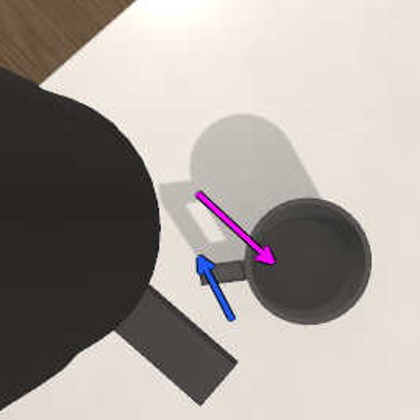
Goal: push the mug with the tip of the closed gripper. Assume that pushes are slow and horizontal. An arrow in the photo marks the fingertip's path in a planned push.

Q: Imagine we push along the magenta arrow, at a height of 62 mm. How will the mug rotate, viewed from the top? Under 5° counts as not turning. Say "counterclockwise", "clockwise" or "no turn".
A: counterclockwise
